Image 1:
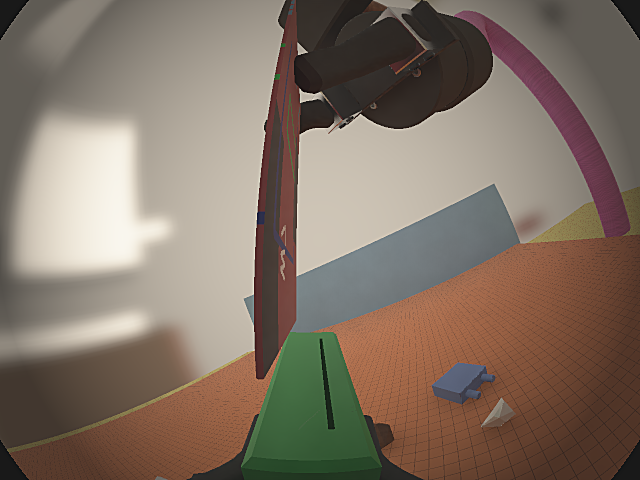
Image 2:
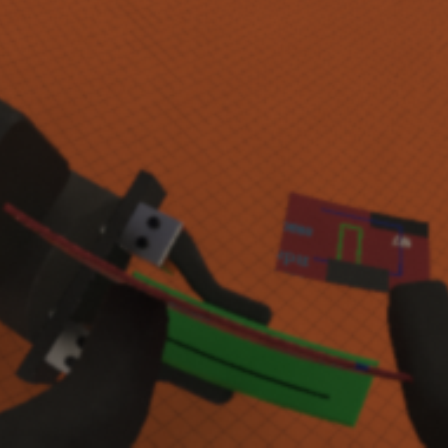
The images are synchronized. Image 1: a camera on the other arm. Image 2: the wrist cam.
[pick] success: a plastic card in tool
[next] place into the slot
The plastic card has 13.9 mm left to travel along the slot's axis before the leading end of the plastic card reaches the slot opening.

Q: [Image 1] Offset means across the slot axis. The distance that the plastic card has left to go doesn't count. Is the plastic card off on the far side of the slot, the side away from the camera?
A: No
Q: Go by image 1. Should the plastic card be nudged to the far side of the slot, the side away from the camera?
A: Yes
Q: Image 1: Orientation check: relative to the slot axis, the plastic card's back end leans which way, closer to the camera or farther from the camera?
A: farther
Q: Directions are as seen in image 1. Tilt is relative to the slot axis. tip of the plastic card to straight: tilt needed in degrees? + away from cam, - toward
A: +7°
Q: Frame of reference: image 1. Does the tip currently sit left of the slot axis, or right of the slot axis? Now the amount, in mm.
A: 9.3 mm left
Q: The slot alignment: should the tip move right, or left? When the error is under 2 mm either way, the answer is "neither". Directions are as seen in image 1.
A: right
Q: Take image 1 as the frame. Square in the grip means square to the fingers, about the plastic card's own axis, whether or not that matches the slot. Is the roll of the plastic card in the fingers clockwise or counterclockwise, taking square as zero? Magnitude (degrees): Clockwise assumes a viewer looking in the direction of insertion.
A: 22 deg clockwise
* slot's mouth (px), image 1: (324, 368)
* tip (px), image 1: (286, 336)
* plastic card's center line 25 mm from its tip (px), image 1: (286, 225)
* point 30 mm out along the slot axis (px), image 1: (324, 263)
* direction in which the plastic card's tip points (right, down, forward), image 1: [0.01, 0.98, -0.21]
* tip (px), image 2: (199, 319)
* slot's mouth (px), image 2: (232, 365)
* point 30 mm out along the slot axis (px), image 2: (225, 368)
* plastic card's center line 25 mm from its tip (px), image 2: (201, 318)
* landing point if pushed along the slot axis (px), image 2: (205, 322)
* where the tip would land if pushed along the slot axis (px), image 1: (288, 389)
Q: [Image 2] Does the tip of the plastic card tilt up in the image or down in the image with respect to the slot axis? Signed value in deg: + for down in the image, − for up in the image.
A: -3
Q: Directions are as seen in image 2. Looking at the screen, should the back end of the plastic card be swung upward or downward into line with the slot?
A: upward
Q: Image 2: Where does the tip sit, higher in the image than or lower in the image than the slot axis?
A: higher
